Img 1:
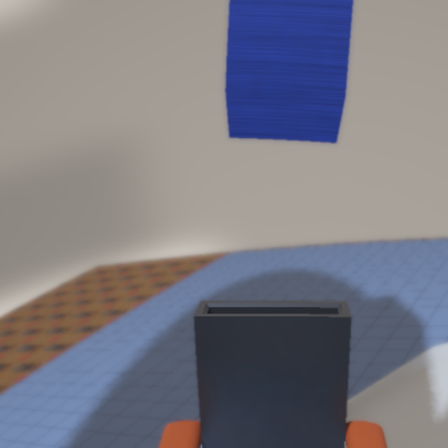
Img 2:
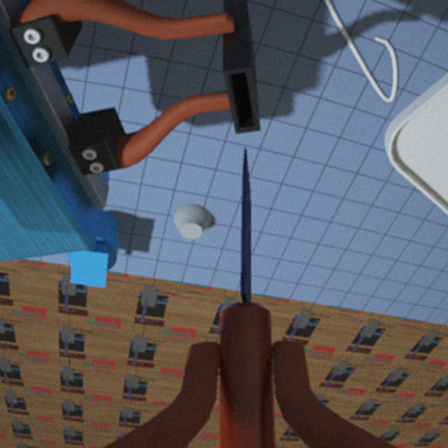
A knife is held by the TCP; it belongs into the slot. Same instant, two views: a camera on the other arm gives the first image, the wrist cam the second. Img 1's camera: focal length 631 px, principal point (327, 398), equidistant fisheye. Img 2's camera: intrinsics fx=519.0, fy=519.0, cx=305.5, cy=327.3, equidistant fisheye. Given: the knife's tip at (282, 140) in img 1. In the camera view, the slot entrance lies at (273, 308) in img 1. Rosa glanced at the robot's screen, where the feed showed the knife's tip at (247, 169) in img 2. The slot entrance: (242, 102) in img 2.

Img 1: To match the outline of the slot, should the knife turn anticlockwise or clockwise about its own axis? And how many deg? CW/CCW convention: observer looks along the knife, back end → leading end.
4 deg anticlockwise
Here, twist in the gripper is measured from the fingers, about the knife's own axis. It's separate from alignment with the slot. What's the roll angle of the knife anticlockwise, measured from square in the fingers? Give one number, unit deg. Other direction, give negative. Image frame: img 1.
3
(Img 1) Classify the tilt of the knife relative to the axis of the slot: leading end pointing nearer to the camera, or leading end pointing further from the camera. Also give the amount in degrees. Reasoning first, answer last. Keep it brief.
If it were straight, the knife would be seen about 87° from end-on
It's seen about 83° from end-on
Its back end leans 87 - 83 = 4° nearer to the camera, so its leading end points further from the camera
=> 4 deg further
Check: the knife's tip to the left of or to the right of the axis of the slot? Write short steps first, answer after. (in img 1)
Leading end at (282, 140), slot at (273, 308)
Gap along the axis ≈ 29.5 mm
Pushed straight in, it lands at (280, 307)
Its miss has a component of 7.7 px to the right
Scale that way ≈ 5.64 px/mm
Offset = 7.7 / 5.64 = 1.4 mm
=> right
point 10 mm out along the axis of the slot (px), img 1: (273, 253)
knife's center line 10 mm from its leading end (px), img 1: (286, 80)
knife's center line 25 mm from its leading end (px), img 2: (246, 240)
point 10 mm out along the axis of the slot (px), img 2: (243, 122)
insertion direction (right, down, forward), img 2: [-0.11, -0.89, 0.44]
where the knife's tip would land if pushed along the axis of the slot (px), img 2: (243, 105)
